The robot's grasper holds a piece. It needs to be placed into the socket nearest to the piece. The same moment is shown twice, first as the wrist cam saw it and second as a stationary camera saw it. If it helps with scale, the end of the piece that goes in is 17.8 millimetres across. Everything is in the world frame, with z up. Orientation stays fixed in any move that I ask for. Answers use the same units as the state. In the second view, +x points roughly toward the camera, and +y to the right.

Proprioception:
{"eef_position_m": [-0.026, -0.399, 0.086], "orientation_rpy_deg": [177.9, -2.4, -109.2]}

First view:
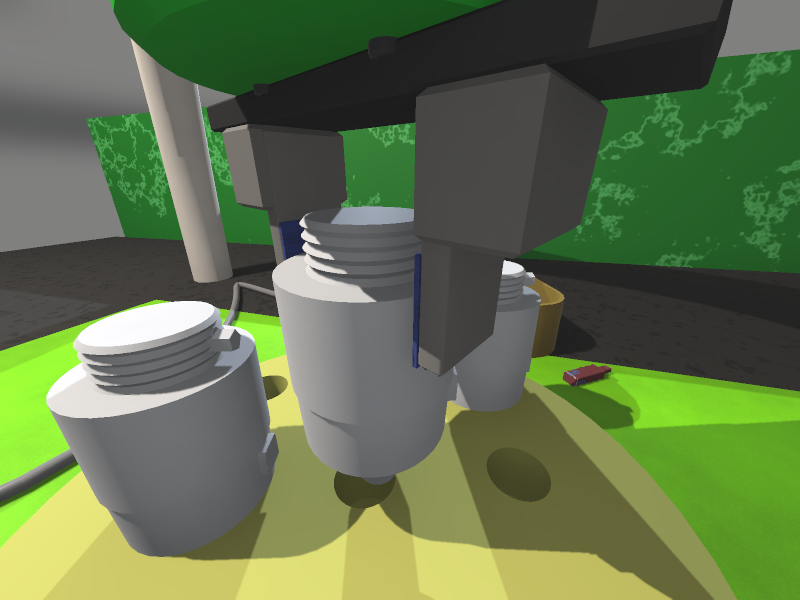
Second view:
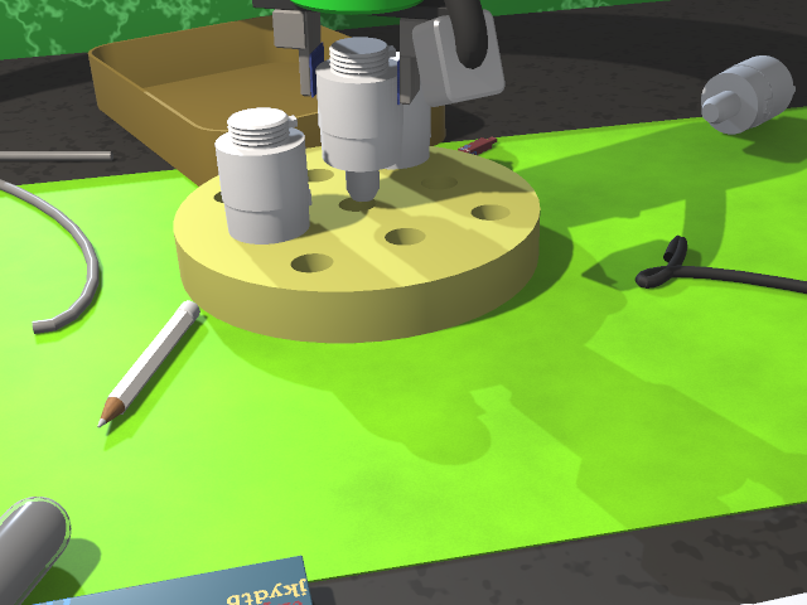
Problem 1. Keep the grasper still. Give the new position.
[-0.026, -0.399, 0.086]
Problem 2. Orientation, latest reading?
[177.9, -2.4, -109.2]
